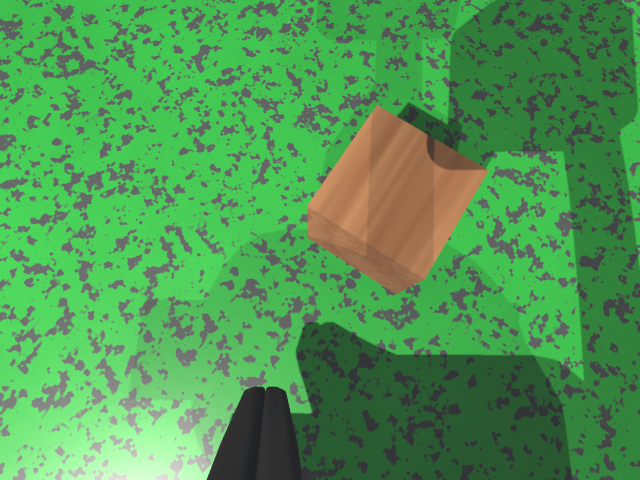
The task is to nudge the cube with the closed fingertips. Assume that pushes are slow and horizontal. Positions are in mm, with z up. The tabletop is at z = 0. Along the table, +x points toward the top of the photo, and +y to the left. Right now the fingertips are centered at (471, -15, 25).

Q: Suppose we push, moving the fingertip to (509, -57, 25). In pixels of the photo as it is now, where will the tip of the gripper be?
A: (433, 239)

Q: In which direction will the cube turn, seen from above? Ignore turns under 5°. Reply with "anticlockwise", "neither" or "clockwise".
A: anticlockwise
